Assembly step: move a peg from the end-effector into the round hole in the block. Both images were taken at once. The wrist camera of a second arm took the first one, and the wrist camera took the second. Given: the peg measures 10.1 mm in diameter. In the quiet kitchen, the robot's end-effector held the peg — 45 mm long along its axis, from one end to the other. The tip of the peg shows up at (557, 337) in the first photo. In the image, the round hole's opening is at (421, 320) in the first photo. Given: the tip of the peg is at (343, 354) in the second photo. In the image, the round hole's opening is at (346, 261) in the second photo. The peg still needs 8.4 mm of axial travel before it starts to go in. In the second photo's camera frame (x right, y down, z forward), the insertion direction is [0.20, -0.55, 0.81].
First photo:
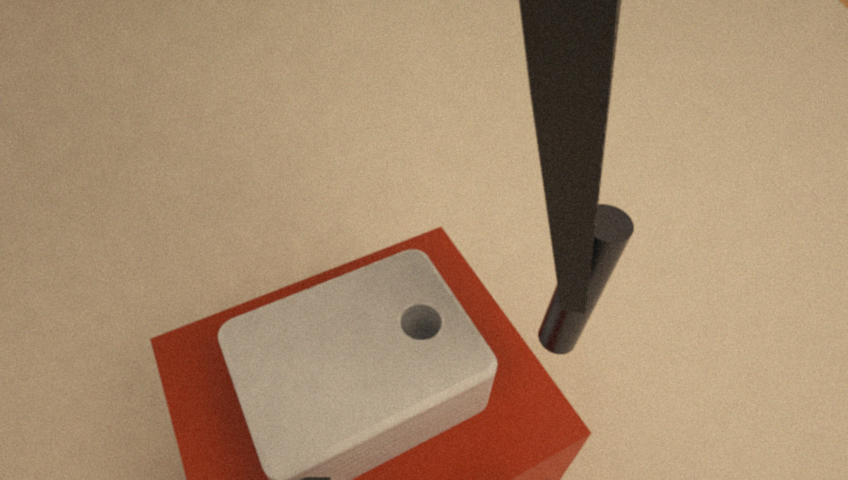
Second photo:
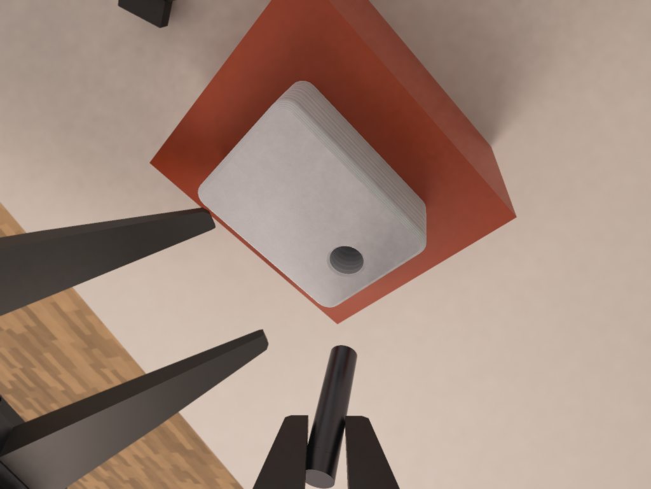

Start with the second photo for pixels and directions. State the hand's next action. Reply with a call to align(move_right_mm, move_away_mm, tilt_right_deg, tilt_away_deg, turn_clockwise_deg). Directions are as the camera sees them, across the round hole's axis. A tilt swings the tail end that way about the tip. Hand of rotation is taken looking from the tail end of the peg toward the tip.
align(-6.2, -36.1, 1, -1, 0)

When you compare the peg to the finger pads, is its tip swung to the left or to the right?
Right
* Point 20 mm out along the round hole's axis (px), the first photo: (422, 278)
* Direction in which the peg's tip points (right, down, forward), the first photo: [-0.04, 0.62, 0.78]
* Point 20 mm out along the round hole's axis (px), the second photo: (336, 301)
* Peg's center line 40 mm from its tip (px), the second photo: (321, 460)
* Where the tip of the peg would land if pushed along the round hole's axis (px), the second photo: (347, 337)
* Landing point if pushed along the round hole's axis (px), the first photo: (550, 352)

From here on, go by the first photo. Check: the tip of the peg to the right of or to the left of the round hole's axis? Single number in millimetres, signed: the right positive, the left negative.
36.6

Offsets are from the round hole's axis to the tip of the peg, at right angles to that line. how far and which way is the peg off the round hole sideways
36.6 mm right
